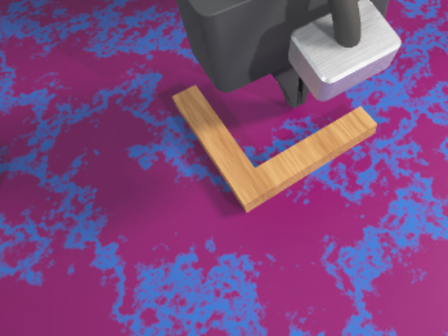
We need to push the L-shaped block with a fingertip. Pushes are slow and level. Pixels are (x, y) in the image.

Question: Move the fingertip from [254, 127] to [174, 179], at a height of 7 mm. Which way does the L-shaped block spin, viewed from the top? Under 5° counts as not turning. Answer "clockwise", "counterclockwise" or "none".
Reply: counterclockwise
